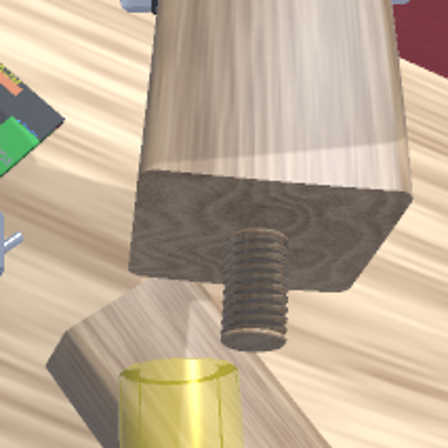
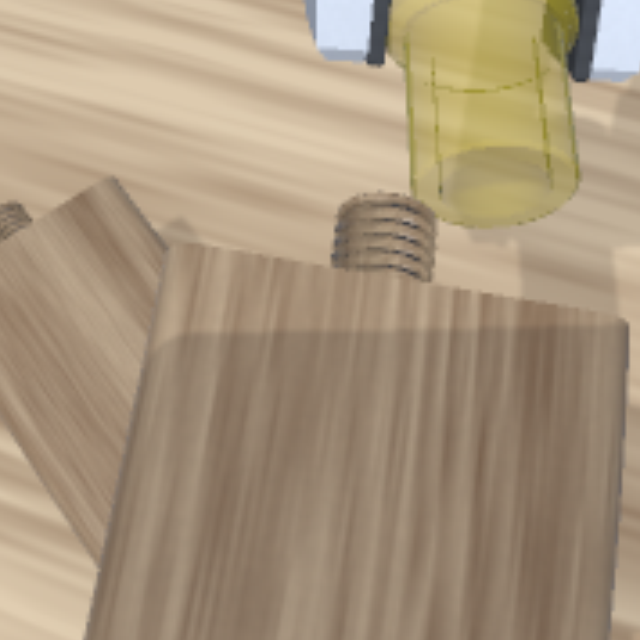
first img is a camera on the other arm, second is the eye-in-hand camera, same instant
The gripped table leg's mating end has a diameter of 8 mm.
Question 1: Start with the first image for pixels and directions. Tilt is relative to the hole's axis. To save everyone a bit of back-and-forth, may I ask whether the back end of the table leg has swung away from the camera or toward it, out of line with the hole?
Away
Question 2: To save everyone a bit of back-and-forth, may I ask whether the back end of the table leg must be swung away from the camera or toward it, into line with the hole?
Toward
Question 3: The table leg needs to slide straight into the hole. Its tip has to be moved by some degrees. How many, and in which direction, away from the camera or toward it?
2 degrees, away from the camera.
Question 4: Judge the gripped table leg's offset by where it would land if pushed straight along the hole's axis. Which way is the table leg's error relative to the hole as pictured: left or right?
Right
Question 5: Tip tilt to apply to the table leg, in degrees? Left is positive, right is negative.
-7°
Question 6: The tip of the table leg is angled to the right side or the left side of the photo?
It is angled to the left side.
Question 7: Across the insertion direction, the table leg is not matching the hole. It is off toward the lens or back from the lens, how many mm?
Back from the lens, 1 mm.
